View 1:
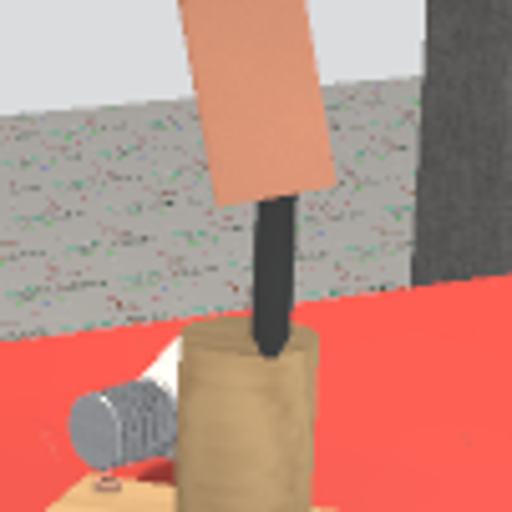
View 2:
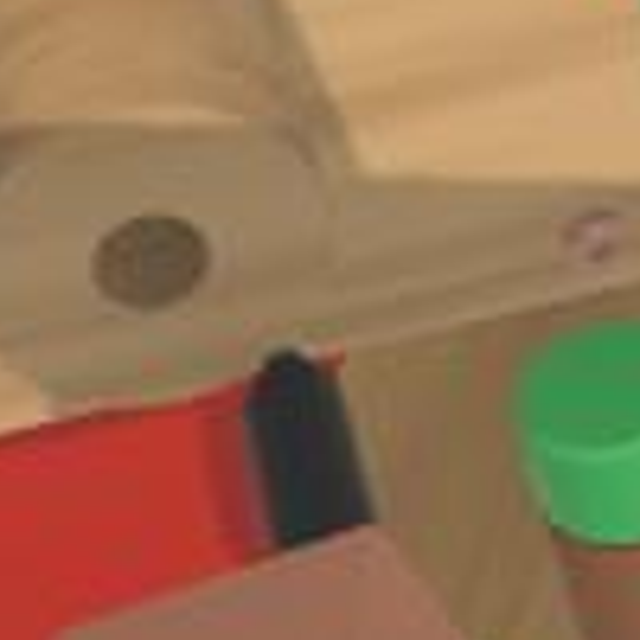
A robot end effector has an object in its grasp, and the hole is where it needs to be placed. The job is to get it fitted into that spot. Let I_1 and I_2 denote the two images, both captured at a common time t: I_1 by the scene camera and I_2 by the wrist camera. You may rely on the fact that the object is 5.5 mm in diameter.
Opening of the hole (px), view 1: [249, 335]
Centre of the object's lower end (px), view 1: [269, 356]
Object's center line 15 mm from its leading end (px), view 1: [274, 250]
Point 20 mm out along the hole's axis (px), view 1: [254, 197]
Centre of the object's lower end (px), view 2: [284, 366]
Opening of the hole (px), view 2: [151, 262]
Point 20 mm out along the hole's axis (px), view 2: [199, 543]
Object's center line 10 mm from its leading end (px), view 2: [315, 498]
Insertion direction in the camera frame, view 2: [-0.21, -0.46, 0.86]
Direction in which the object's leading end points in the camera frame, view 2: [-0.21, -0.46, 0.86]
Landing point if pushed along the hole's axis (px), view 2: [283, 364]
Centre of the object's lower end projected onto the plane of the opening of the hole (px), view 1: [269, 357]
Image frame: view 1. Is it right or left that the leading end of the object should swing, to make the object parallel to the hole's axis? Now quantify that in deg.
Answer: 0.0°
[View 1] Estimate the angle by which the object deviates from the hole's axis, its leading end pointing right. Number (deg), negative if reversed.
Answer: 0.0
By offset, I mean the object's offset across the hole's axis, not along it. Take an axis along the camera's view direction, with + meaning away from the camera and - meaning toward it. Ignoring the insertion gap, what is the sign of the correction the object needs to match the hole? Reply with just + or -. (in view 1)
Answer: +
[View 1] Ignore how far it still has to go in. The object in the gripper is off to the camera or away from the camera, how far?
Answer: To the camera, 10.0 mm.
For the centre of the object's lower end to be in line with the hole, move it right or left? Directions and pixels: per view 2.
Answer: Left
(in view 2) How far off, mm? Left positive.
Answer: -5.7 mm
